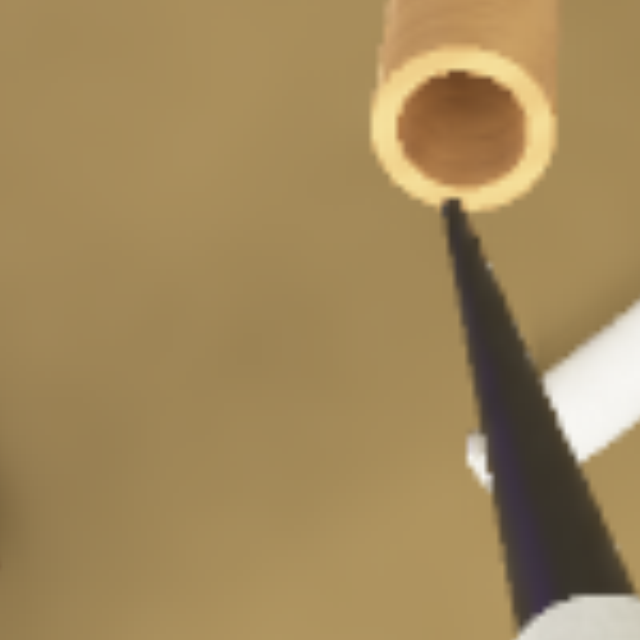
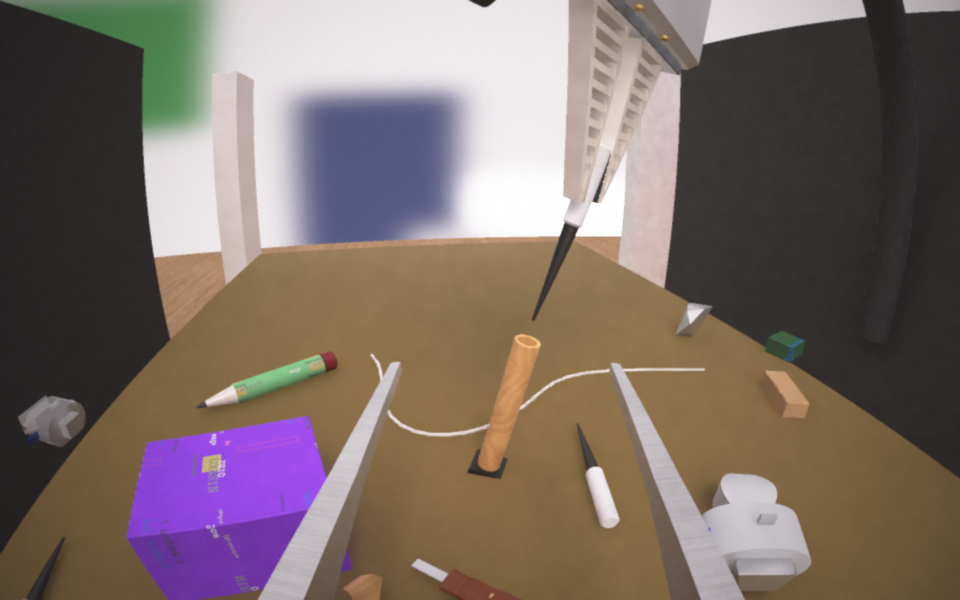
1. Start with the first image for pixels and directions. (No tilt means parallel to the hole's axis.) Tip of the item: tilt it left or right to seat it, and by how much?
Right by 12°

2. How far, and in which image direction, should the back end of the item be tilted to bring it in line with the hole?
12° to the left

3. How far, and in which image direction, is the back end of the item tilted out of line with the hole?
12° to the right
